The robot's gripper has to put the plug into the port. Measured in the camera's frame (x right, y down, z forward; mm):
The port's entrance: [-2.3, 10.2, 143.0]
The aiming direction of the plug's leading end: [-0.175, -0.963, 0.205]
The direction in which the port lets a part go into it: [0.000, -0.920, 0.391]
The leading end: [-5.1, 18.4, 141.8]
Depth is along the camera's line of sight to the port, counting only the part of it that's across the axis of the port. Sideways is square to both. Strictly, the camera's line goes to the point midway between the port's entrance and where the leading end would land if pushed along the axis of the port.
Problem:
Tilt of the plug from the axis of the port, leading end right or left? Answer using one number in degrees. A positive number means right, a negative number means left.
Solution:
-10

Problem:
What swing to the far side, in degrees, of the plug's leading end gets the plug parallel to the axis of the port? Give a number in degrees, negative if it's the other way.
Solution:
11

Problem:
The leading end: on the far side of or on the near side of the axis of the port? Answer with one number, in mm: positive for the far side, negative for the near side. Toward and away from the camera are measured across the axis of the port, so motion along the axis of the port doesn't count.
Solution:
2

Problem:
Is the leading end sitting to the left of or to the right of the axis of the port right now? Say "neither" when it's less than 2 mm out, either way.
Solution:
left
